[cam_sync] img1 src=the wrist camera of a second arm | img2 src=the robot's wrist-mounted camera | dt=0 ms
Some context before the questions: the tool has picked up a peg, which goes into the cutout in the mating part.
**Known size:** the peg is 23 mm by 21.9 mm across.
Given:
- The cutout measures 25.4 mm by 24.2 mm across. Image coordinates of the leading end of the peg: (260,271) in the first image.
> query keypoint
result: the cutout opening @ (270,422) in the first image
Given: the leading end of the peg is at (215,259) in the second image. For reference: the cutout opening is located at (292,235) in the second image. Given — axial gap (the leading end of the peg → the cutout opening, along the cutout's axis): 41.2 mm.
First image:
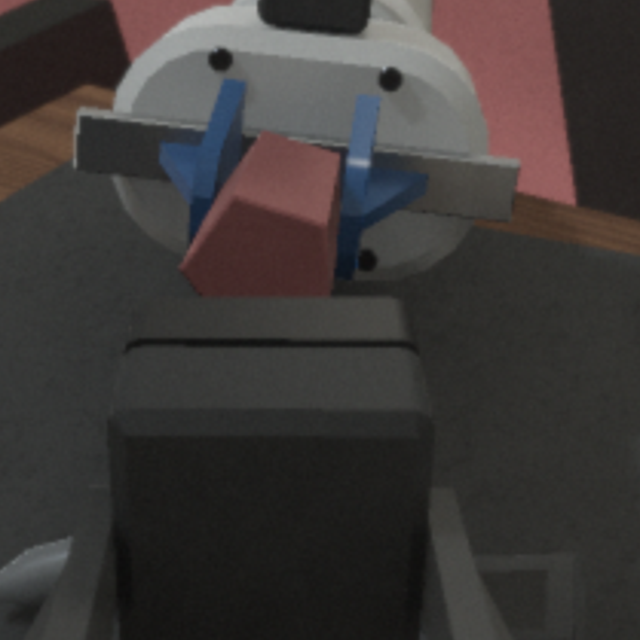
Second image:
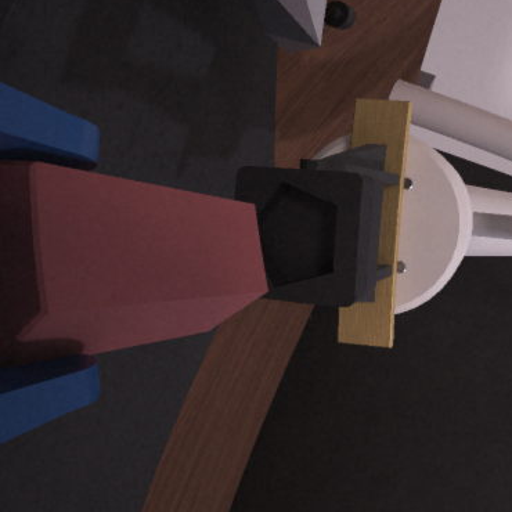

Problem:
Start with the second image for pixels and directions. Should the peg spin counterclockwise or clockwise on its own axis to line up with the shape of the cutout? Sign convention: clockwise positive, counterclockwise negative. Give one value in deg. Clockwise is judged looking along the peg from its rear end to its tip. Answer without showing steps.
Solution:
16
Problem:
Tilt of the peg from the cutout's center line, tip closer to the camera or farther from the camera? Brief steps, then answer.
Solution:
If it were straight, the peg would be seen about 29° from end-on
It's seen about 34° from end-on
Its rear end leans 34 - 29 = 5° farther from the camera, so its tip points closer to the camera
So: closer
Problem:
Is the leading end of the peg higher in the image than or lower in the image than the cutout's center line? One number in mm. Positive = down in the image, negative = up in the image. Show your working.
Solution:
Tip at (215,259), cutout at (292,235)
Gap along the axis ≈ 41.2 mm
Pushed straight in, it lands at (295,243)
Its miss has a component of 8.1 px down in the image
Scale that way ≈ 4.24 px/mm
Offset = 8.1 / 4.24 = 1.9 mm
So: 1.9
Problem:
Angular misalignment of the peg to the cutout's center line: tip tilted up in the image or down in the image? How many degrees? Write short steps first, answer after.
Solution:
Tip at (215,259)
30 mm back along its center line: (89,258)
If it were straight, that would be at (107,282)
The difference has a component of 27.6 px up in the image
At about 8.28 px/mm, that's 27.6 / 8.28 = 3.3 mm
Its rear end leans asin(3.3 / 30) = 6° that way, so its tip points down in the image
So: 6° down
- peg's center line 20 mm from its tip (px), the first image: (272,233)
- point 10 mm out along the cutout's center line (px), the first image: (271,381)
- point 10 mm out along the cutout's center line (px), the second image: (277,238)
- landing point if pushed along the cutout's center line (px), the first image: (256,414)
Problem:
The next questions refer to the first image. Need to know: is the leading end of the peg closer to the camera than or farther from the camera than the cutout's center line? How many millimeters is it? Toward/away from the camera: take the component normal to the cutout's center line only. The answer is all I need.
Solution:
1.0 mm closer
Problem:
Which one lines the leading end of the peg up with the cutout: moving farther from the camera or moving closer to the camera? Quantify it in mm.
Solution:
1.0 mm farther
